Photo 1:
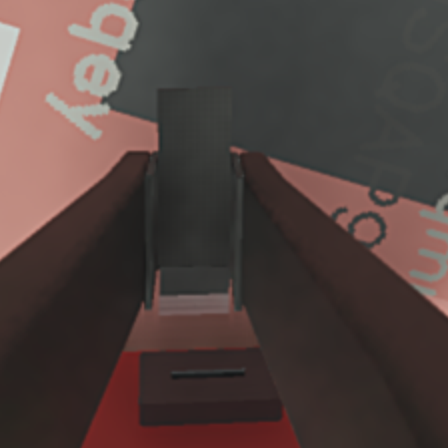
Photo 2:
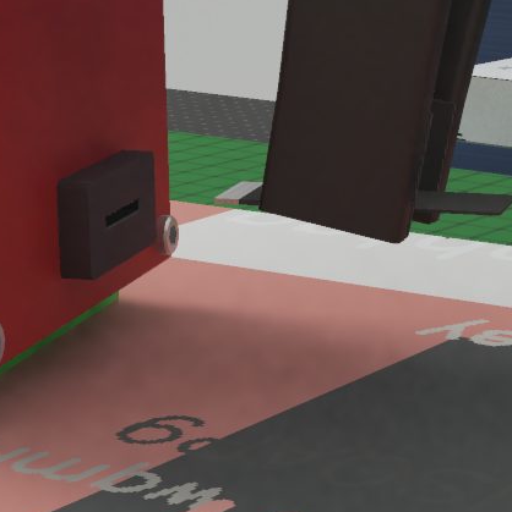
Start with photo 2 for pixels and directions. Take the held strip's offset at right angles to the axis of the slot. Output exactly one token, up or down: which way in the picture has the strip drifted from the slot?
up

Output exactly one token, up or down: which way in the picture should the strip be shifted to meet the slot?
down

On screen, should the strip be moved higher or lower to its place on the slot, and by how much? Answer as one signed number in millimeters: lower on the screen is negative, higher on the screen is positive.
-4.2 mm

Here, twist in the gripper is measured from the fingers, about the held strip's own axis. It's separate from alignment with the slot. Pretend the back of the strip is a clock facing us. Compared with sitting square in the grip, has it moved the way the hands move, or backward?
It has moved backward, 4°.

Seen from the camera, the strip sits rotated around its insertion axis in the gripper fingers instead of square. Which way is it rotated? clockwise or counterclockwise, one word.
counterclockwise

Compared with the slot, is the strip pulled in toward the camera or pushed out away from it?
Pushed out

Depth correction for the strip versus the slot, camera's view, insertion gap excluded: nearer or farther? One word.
nearer
